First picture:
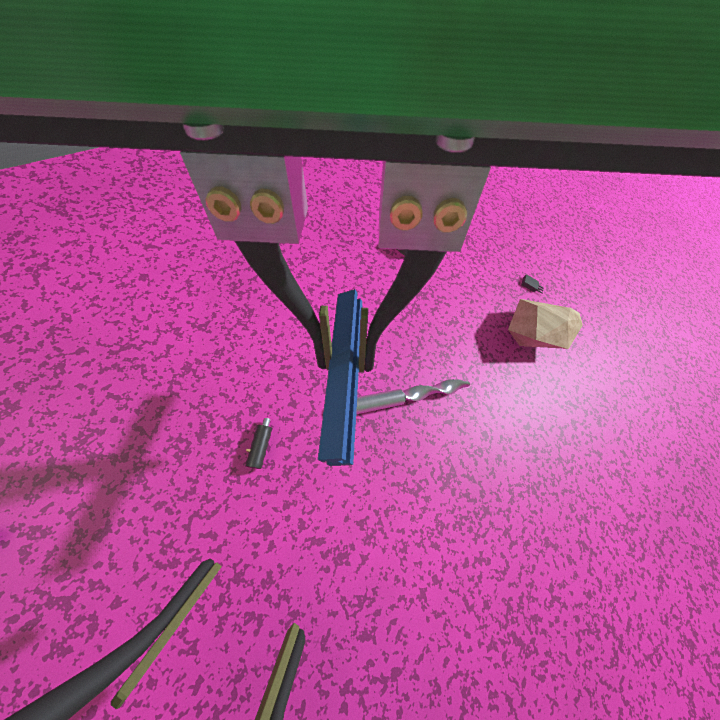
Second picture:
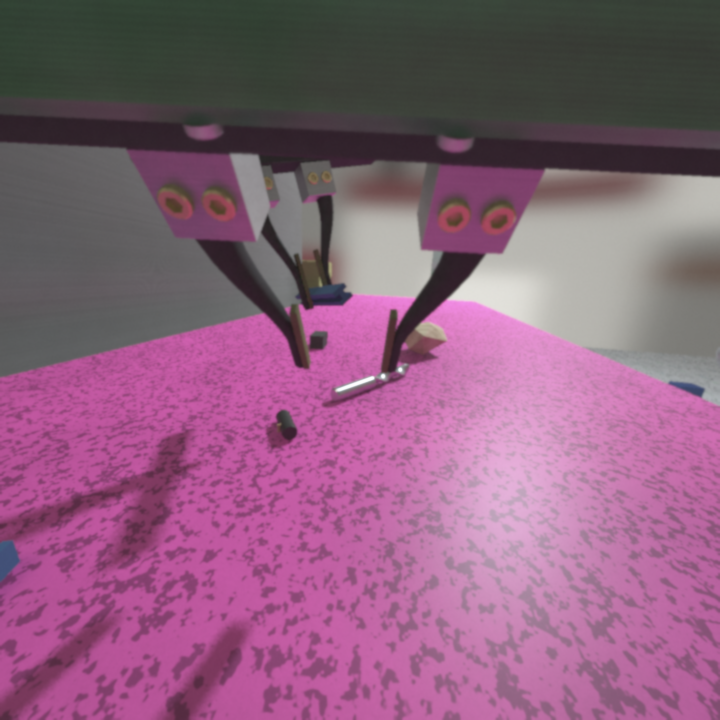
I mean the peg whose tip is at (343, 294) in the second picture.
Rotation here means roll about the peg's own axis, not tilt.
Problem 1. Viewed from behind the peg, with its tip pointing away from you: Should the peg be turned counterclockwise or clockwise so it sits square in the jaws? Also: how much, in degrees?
25° counterclockwise
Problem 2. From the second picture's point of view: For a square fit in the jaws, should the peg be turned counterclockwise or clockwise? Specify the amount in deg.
25° clockwise
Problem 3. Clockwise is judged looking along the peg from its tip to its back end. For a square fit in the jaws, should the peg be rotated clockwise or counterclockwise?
Clockwise
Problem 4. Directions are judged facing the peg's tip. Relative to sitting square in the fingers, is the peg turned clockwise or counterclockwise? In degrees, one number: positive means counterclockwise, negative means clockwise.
25
